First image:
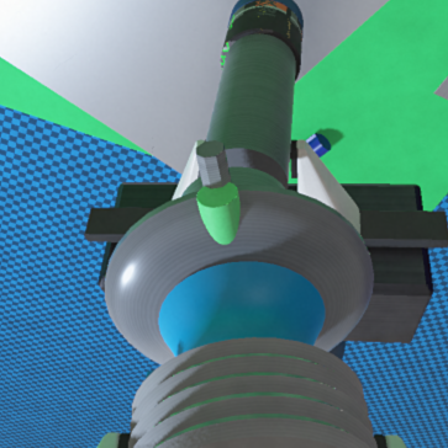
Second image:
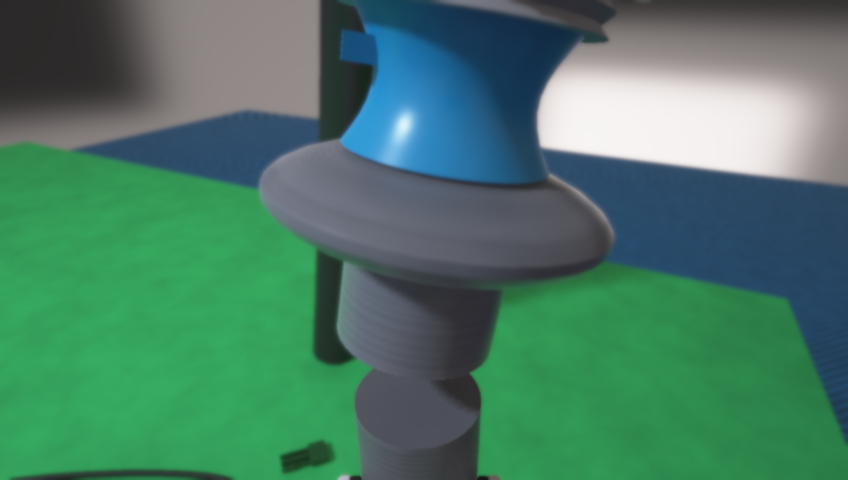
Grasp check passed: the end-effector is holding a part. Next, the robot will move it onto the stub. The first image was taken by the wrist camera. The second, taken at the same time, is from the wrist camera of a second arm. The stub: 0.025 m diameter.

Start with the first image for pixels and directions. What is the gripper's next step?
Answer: Tilt the part's tail end 8° to the left and 7° away from the viewer, pivoting on its leading end. Move the part 0.9 mm to the right and 2.5 mm away from the viewer. Then guide it straight on.
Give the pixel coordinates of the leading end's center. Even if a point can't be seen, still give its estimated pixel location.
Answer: [234, 212]
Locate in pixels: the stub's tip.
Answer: [242, 183]
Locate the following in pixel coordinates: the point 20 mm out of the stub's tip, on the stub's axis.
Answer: [234, 238]
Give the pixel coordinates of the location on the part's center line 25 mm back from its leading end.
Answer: [240, 286]
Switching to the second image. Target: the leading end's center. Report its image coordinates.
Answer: [414, 331]
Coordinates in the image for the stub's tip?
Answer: [417, 395]
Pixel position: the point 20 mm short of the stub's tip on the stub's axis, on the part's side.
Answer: [415, 311]
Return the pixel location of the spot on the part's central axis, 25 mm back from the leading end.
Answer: [435, 207]
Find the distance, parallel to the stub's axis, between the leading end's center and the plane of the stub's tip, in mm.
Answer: 13.6 mm
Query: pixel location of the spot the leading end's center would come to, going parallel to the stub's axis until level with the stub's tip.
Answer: [415, 386]
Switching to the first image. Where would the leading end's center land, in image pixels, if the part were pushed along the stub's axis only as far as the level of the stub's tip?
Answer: [240, 176]
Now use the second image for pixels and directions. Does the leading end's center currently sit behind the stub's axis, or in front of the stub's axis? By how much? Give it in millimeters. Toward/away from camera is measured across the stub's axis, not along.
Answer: 2.6 mm behind
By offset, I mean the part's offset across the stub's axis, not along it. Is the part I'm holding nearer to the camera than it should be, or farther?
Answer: It's farther than it should be.
